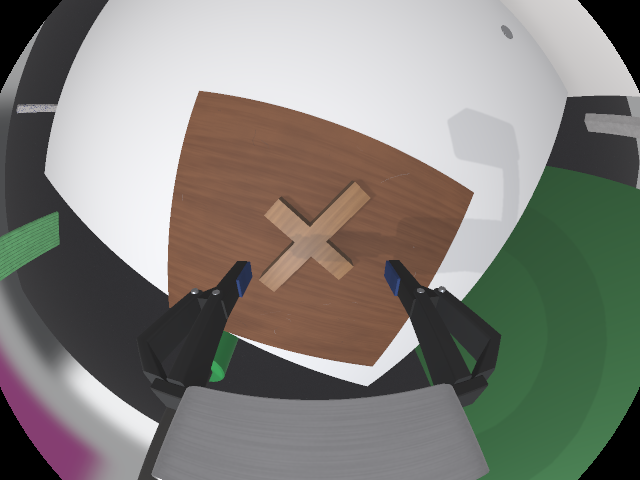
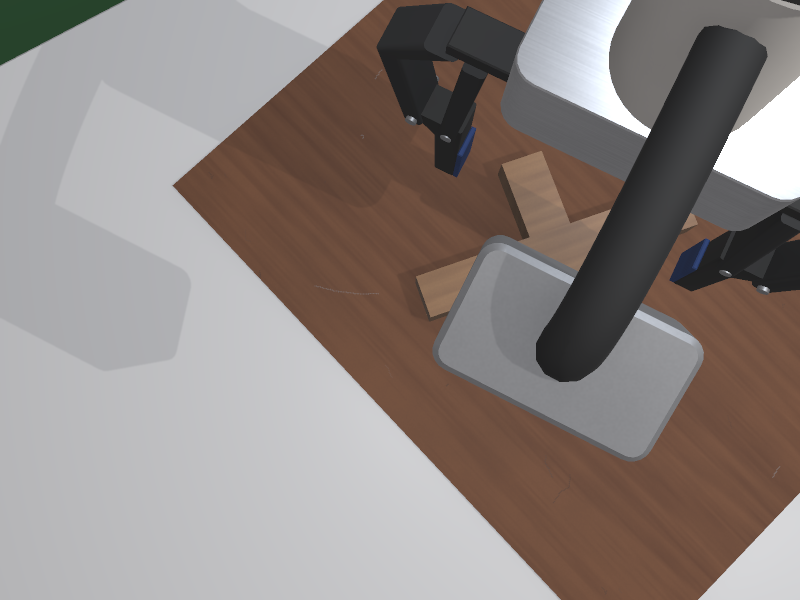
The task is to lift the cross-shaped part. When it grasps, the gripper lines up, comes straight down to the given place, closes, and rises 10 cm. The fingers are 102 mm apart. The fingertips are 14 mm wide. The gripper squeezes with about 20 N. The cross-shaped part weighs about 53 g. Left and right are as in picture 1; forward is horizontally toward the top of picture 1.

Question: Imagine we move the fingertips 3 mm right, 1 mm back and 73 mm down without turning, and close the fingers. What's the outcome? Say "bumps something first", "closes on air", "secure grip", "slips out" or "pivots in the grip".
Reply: secure grip

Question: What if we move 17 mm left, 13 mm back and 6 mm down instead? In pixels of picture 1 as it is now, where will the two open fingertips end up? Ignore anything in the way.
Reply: [236, 279] and [360, 279]

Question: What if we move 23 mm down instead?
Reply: [258, 256] and [377, 255]
